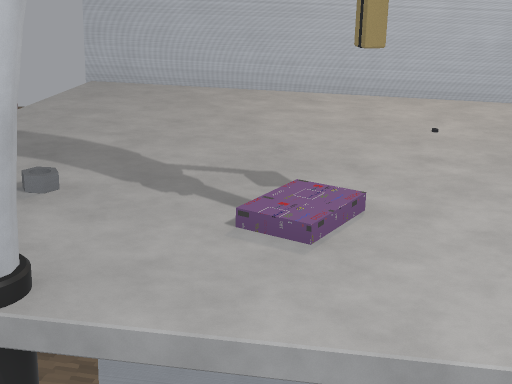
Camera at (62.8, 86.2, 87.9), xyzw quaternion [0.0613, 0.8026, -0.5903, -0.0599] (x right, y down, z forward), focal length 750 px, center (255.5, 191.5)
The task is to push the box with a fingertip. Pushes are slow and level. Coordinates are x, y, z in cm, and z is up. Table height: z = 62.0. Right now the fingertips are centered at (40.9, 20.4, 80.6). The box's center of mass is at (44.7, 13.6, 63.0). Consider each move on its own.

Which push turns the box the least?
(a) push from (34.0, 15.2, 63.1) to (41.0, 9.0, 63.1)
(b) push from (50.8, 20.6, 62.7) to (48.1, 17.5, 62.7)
(b)

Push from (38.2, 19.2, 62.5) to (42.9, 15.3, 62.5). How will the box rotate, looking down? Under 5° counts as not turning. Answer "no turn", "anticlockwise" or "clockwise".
no turn

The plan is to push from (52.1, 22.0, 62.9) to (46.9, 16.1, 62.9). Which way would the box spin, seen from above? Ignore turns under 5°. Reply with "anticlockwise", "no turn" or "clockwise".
no turn

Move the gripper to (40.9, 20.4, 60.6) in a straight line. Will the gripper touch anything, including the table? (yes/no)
yes

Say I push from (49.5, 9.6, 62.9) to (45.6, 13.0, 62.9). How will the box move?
It slides along with almost no turn.
